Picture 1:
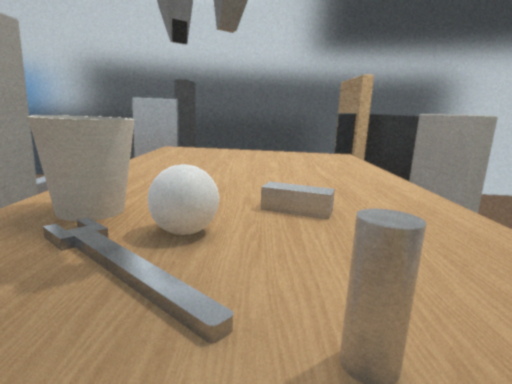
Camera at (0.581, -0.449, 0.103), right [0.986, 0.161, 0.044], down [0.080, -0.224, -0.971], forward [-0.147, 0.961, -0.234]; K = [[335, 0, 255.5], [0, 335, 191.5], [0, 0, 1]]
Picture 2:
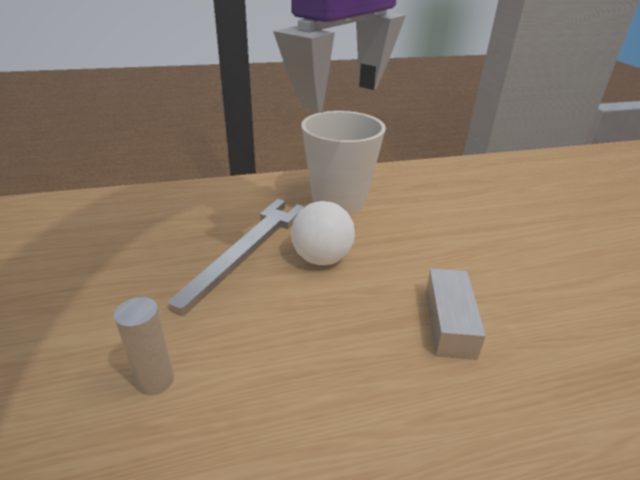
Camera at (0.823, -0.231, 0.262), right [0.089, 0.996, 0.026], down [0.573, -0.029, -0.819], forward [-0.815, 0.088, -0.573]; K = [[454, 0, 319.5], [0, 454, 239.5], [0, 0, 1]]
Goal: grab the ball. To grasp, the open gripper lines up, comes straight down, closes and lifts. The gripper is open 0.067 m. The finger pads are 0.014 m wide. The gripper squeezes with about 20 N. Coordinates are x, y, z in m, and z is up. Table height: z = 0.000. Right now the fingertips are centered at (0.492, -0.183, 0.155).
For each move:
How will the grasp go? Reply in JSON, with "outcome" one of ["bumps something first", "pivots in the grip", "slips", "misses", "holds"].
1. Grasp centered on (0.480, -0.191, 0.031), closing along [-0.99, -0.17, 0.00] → {"outcome": "holds"}
